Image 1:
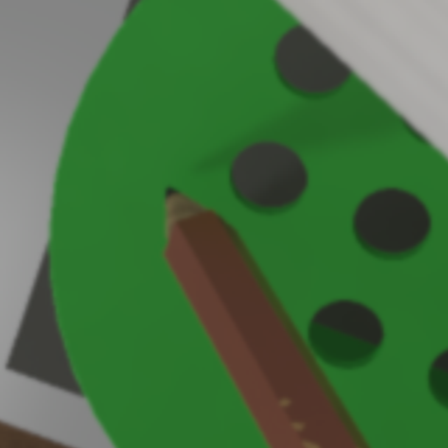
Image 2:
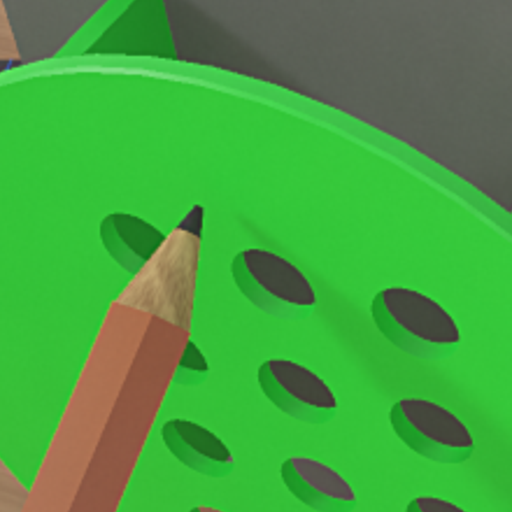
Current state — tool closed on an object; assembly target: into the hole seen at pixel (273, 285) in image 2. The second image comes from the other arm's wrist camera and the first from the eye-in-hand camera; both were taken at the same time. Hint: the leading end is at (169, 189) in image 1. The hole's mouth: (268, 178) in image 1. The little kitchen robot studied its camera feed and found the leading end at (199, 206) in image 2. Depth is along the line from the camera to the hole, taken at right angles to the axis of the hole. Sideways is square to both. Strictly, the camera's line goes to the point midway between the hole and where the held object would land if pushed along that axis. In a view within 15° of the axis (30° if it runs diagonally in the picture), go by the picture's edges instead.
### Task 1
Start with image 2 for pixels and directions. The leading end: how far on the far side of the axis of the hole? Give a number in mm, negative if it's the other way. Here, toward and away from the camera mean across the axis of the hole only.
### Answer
-6.0

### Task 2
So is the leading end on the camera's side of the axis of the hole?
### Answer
yes

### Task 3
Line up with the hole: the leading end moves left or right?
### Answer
right

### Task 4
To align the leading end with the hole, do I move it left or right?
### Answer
right

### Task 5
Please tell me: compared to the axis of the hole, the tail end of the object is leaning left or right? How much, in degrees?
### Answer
right, 14.5°

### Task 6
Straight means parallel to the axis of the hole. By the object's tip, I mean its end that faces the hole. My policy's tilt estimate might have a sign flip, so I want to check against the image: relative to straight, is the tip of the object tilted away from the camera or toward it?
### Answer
The tip is tilted toward the camera.

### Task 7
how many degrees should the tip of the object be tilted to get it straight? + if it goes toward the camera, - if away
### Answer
-24.5°
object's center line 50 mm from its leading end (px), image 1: (308, 428)
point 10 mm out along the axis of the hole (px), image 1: (259, 207)
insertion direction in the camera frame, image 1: [0.13, -0.39, 0.91]
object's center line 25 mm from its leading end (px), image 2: (100, 438)
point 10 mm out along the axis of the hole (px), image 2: (225, 350)
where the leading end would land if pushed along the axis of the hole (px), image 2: (209, 194)
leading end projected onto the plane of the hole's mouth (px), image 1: (171, 184)

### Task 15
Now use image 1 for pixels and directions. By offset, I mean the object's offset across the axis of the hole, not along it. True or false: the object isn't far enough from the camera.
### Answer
False

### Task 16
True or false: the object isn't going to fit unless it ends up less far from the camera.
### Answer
True
